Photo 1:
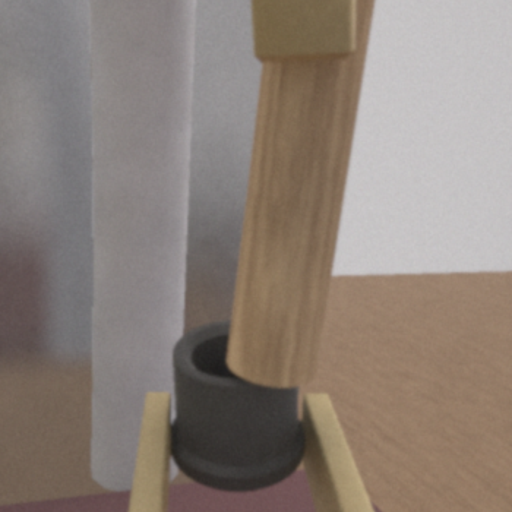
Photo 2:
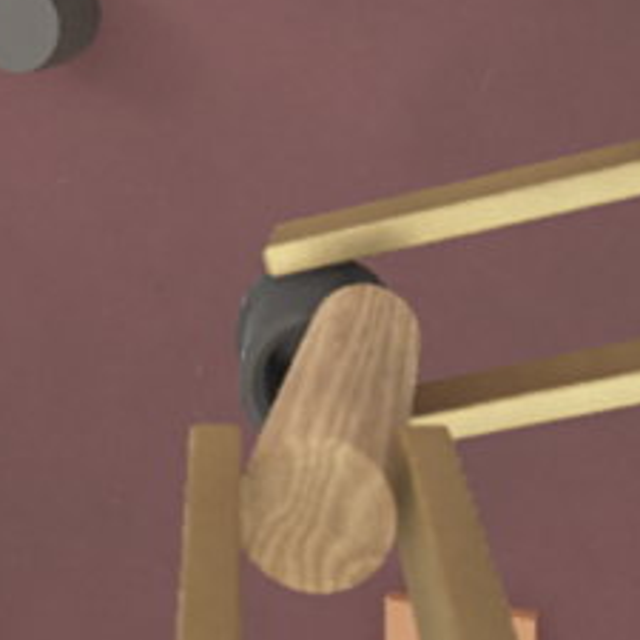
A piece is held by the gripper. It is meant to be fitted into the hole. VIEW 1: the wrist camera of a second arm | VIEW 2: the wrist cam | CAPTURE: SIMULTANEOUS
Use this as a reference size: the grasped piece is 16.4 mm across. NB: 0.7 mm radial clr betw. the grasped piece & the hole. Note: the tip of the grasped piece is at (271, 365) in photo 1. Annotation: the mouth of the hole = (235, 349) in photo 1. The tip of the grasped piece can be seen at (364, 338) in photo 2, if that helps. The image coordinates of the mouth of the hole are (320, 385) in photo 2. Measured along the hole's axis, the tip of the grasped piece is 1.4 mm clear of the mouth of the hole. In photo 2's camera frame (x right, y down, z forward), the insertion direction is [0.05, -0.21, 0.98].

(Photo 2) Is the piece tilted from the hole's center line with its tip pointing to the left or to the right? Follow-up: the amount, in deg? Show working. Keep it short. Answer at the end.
Tip at (364, 338)
50 mm back along its center line: (331, 455)
If it were straight, that would be at (384, 499)
The difference has a component of 50.0 px to the left
At about 8.83 px/mm, that's 50.0 / 8.83 = 5.7 mm
Its rear end leans asin(5.7 / 50) = 7° that way, so its tip points to the right
Answer: right, 7°

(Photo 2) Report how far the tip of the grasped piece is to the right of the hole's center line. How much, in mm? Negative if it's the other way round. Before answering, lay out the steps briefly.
Tip at (364, 338), hole at (320, 385)
Gap along the axis ≈ 1.4 mm
Pushed straight in, it lands at (364, 334)
Its miss has a component of 47.9 px to the right
Scale that way ≈ 6.6 px/mm
Offset = 47.9 / 6.6 = 7.3 mm
Answer: 7.3

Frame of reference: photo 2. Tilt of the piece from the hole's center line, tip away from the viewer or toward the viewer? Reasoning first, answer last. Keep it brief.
Tip at (364, 338)
50 mm back along its center line: (331, 455)
If it were straight, that would be at (384, 499)
The difference has a component of 44.4 px toward the viewer
At about 8.18 px/mm, that's 44.4 / 8.18 = 5.4 mm
Its rear end leans asin(5.4 / 50) = 6° that way, so its tip points away from the viewer
Answer: away

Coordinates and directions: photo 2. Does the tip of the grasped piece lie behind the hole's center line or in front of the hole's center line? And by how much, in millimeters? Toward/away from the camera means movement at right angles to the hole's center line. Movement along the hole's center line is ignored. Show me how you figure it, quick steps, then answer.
Photo 2: tip at (364, 338), hole at (320, 385)
Photo 1: tip at (271, 365), hole at (235, 349)
Let g be the gap along the axis, d the offset away from photo 2's camera, and s the offset to the right in photo 2
s ≈ 7.3 mm
In photo 2 it looks -6.8 mm out along the axis: 0.39 g + 0.92 d - 0.04 s = -6.8
In photo 1 it looks -3.0 mm out along the axis: 0.86 g + 0.07 d - 0.5 s = -3.0
Solving: g = 1.4 mm, d = -7.7 mm
Answer: in front, 7.7 mm
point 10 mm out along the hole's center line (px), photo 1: (234, 303)
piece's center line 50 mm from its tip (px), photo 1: (309, 88)
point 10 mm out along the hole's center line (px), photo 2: (321, 412)
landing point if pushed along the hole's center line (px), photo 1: (271, 372)
